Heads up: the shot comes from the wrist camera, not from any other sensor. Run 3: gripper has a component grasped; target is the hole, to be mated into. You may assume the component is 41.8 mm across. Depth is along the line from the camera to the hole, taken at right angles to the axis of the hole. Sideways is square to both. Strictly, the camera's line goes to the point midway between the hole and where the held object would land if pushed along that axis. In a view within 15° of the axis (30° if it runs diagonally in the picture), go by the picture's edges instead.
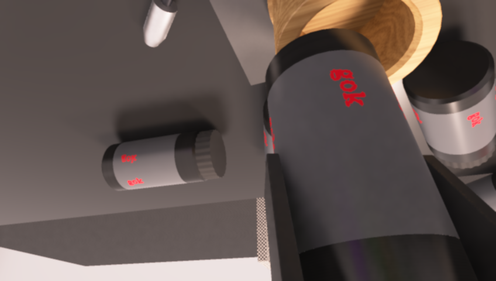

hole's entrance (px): (353, 51)
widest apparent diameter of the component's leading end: 103 px
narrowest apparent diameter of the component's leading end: 69 px
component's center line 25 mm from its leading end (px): (332, 123)
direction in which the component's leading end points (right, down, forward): [-0.06, -0.84, 0.54]
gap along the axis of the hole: 10 mm
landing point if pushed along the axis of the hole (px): (315, 54)

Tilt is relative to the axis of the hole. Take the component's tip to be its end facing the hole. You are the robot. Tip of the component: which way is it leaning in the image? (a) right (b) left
b

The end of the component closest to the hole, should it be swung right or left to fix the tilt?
It should be swung right.

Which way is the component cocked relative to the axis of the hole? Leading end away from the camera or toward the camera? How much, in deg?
1 deg toward

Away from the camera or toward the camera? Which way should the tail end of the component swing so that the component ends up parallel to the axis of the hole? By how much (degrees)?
1 deg toward
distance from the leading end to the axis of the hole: 15 mm
